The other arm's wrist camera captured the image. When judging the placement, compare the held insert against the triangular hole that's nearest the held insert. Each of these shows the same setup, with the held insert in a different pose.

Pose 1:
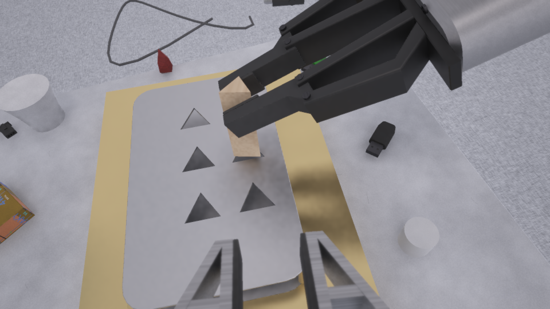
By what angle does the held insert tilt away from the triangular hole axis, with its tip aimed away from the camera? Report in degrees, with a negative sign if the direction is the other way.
-9
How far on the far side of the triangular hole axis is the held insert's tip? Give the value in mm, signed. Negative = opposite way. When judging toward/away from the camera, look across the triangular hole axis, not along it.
-0.5
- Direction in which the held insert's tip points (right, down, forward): [0.08, 0.68, 0.73]

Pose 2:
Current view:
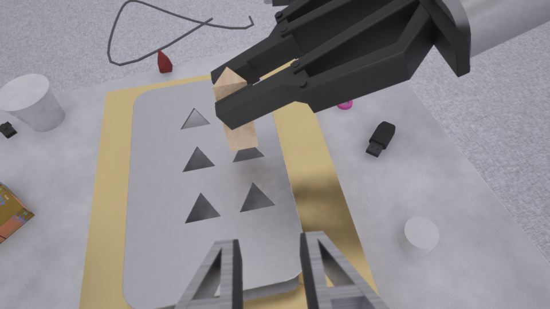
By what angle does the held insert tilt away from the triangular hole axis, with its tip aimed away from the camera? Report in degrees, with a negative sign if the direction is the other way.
-5
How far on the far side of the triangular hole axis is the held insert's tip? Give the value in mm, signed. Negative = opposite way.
-1.5
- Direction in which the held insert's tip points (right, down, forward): [0.08, 0.63, 0.77]

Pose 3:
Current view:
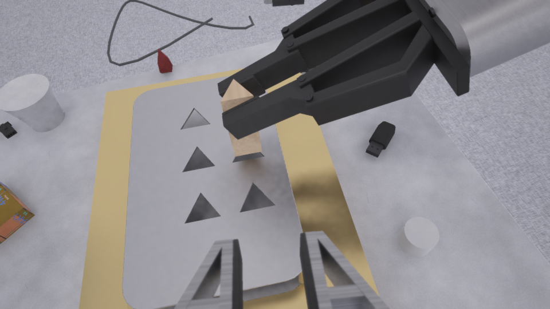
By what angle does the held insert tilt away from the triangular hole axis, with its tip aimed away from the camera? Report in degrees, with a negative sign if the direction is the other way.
0
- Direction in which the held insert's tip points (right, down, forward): [0.05, 0.56, 0.82]

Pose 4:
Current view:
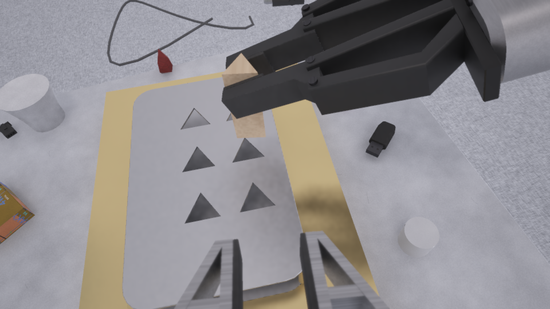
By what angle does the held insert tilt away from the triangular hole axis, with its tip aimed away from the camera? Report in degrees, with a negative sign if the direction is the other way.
0
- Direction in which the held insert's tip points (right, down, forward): [0.05, 0.56, 0.82]

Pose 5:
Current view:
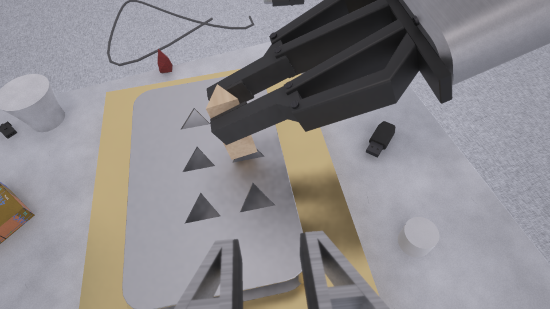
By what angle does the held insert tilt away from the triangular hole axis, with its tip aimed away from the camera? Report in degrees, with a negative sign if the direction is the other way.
0
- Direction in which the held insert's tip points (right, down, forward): [0.16, 0.54, 0.83]

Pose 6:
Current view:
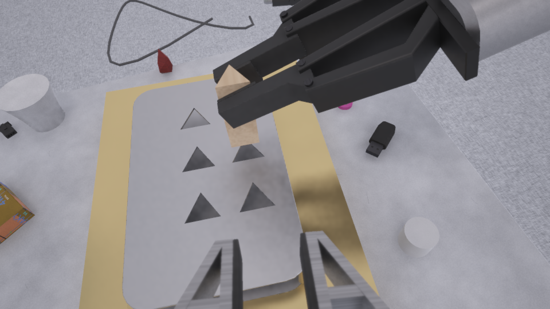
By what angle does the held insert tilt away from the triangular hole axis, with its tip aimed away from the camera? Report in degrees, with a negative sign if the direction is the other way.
0
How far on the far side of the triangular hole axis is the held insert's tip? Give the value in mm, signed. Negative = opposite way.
0.0
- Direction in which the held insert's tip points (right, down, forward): [0.05, 0.56, 0.82]

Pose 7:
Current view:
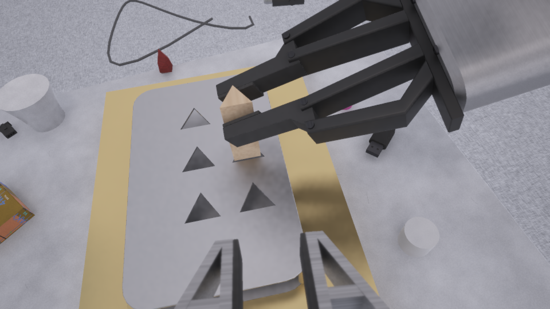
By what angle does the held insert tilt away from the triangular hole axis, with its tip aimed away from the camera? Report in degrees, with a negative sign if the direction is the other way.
0
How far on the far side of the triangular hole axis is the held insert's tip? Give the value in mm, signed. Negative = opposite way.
-0.1
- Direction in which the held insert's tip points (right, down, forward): [0.06, 0.56, 0.82]
